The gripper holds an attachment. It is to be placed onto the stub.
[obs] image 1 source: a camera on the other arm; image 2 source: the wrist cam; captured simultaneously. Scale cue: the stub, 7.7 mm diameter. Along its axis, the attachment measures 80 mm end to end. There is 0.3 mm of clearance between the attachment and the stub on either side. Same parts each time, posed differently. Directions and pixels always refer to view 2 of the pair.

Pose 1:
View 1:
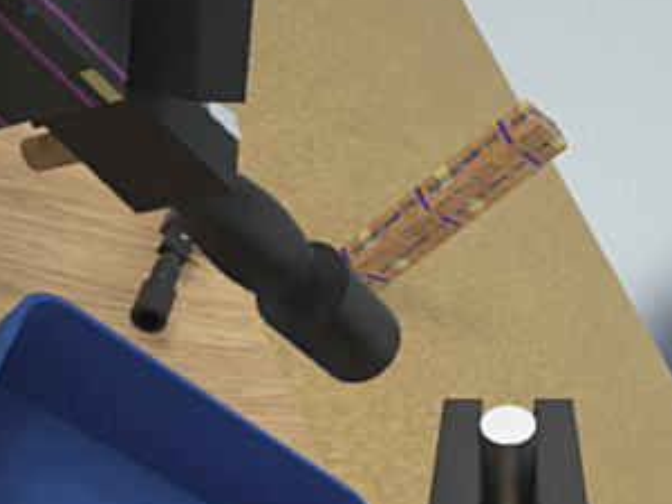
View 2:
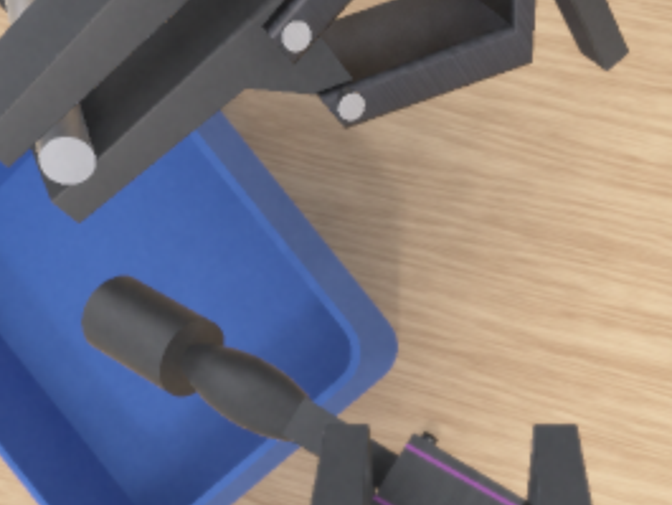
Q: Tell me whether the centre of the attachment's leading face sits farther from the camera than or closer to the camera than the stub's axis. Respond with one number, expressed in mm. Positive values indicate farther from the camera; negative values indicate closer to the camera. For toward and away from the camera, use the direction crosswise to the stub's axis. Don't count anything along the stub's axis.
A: 25.8
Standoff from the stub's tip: 4.0 mm

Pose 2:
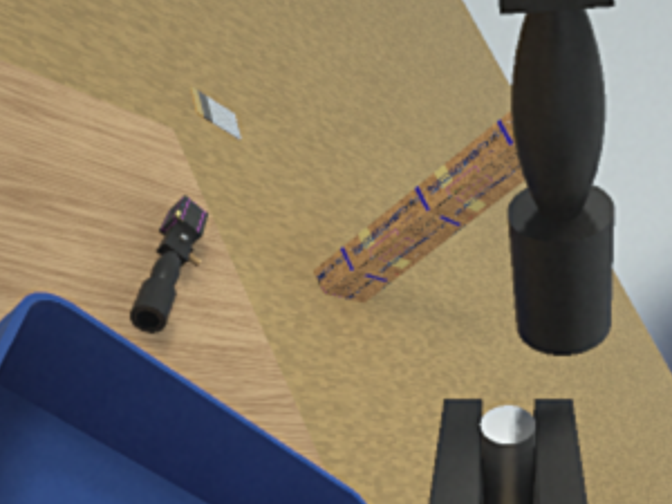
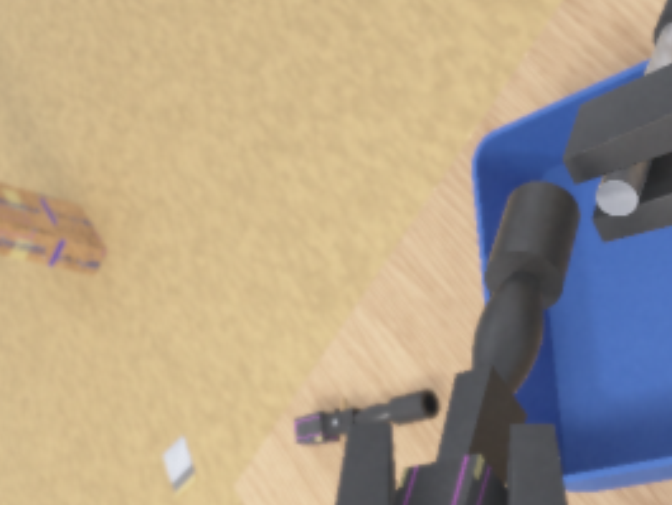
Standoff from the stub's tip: 11.3 mm
